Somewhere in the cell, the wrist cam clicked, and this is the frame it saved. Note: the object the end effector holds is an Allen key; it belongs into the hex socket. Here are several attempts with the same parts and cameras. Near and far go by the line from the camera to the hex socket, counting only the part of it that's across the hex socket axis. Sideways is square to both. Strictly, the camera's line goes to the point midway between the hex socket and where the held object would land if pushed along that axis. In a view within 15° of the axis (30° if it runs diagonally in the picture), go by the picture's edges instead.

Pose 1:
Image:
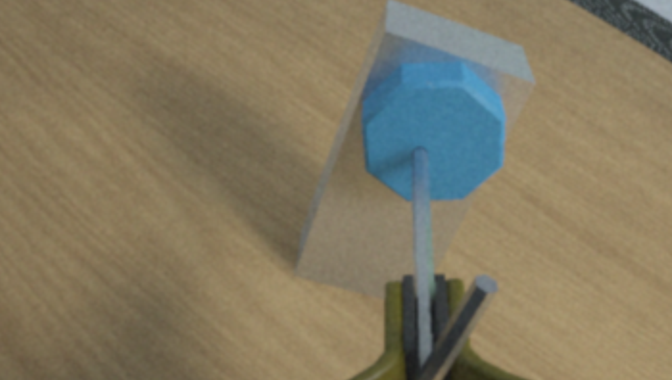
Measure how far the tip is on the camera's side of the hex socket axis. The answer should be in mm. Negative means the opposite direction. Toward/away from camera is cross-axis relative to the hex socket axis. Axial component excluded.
0
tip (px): (419, 153)
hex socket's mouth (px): (419, 153)

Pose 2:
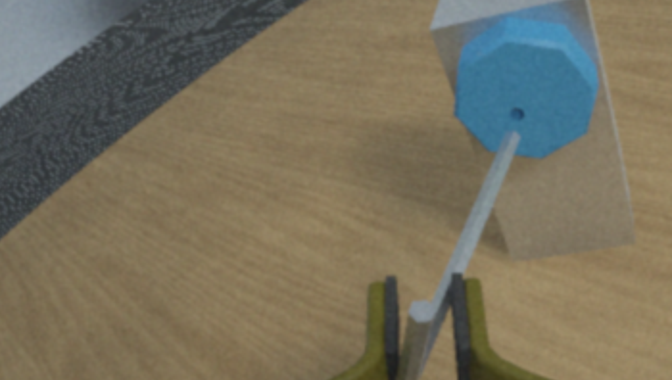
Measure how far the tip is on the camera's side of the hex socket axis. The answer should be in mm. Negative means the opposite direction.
1
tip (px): (512, 136)
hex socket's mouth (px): (517, 114)

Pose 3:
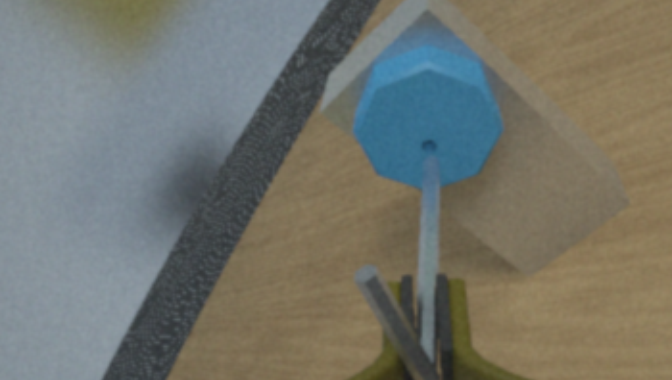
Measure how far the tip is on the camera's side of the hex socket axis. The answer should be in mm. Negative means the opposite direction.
-2
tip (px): (431, 161)
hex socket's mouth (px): (429, 146)

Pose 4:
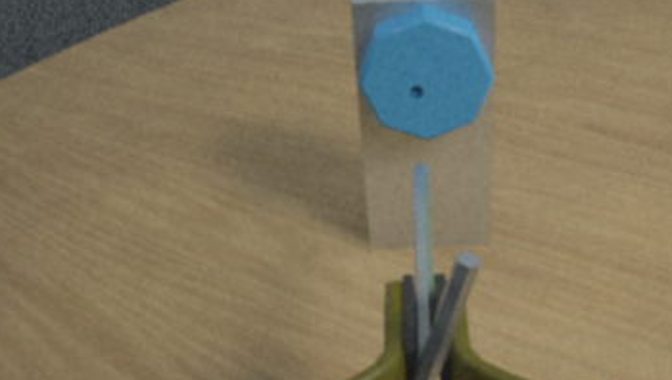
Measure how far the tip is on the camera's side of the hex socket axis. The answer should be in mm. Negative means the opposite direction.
-10
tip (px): (421, 169)
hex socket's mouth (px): (416, 92)

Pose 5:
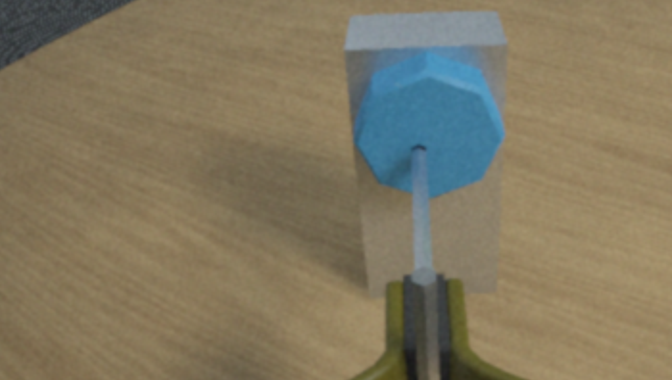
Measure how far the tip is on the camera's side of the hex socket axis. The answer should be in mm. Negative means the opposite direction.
0
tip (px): (418, 154)
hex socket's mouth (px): (418, 151)

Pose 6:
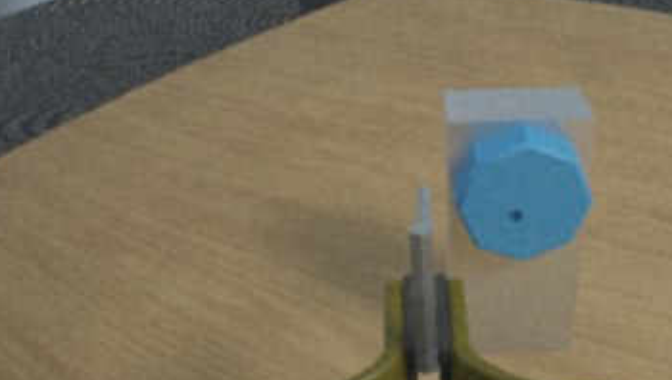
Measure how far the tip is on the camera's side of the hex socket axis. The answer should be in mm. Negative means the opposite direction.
14
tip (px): (423, 191)
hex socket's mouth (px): (515, 216)

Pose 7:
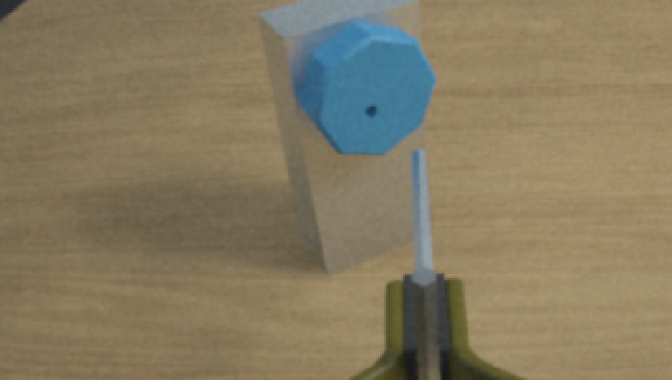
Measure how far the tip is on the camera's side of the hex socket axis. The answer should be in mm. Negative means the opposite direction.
-1
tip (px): (418, 154)
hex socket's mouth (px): (371, 111)

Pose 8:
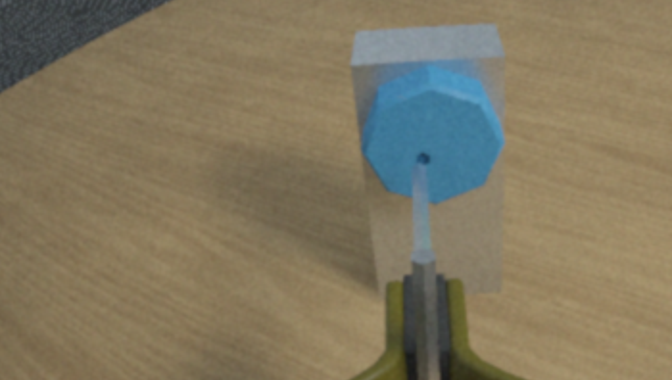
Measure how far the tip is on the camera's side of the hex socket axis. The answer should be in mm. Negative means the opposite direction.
3
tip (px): (419, 169)
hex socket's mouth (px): (423, 159)
